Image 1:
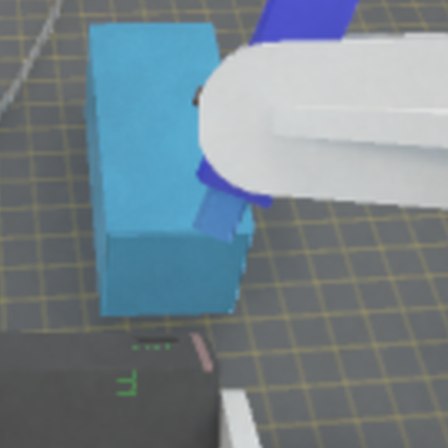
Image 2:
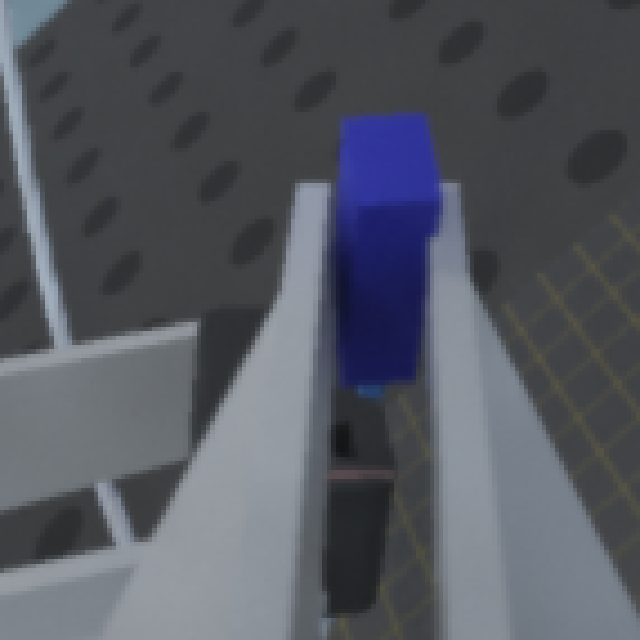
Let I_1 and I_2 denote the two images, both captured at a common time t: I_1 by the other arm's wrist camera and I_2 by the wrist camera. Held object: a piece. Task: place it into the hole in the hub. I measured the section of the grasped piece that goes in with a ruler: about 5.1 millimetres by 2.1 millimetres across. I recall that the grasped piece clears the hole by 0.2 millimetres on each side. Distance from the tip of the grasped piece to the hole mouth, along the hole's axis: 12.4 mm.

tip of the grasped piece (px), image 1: (212, 235)
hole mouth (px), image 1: (157, 340)
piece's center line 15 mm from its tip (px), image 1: (263, 115)
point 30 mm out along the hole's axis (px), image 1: (160, 82)
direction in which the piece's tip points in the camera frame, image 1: [-0.36, 0.91, 0.19]
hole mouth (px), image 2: (342, 440)
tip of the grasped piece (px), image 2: (367, 376)
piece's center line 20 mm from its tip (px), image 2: (382, 242)
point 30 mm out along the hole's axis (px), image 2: (375, 169)
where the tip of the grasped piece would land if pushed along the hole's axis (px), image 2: (353, 486)
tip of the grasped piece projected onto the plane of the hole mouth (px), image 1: (211, 340)
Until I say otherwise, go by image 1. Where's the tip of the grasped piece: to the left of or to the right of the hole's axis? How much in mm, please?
6 mm right
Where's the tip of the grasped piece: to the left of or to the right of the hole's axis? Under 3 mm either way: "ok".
right
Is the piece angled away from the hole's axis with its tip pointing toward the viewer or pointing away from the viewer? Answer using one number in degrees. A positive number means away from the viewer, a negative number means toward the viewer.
4
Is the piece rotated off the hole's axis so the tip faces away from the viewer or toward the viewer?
away
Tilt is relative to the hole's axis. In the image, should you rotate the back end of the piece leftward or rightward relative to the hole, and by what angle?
Leftward, 21°
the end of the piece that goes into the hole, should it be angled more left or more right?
right
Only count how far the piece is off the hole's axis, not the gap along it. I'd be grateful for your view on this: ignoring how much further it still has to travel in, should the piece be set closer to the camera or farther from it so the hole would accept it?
closer
